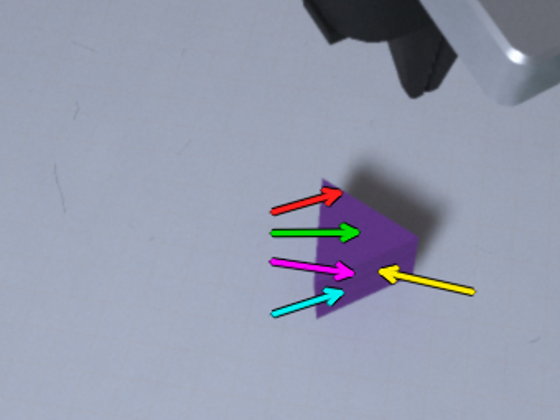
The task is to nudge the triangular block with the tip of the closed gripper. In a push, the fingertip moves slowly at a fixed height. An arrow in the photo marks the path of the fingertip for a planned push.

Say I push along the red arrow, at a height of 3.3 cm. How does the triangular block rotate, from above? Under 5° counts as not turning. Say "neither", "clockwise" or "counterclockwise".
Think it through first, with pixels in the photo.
The push goes from [273, 211] to [338, 193].
In the photo, it goes mostly right.
The center of mass is at [351, 251]. Projected to the push's height, it's at [351, 242].
The push's line passes above the center of mass.
Pushing right, above the center of mass, turns it clockwise.
Answer: clockwise
